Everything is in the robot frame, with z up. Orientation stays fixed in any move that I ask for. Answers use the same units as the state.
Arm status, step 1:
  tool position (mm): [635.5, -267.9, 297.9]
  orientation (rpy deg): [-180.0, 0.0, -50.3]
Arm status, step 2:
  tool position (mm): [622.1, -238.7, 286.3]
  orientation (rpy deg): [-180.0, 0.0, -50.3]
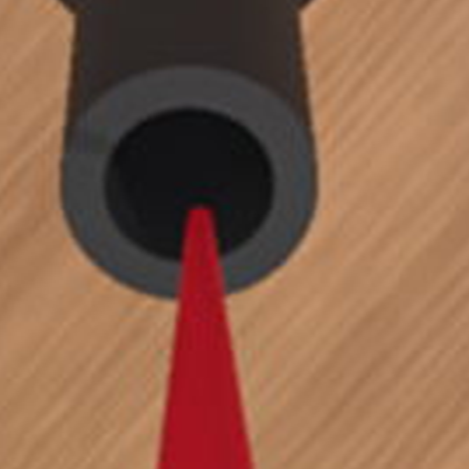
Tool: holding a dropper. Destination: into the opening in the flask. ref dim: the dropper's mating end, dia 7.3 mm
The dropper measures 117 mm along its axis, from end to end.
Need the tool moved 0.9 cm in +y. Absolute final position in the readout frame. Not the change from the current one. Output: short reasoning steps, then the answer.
Now at [622.1, -238.7, 286.3]
Move by [0.0, 9.0, 0.0]
x: 622.1 + 0.0 = 622.1
y: -238.7 + 9.0 = -229.7
z: 286.3 + 0.0 = 286.3
Final answer: [622.1, -229.7, 286.3]
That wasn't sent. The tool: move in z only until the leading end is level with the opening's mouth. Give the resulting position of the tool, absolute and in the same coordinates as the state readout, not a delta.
[622.1, -238.7, 279.9]
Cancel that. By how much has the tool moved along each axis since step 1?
[-13.4, 29.2, -11.6]
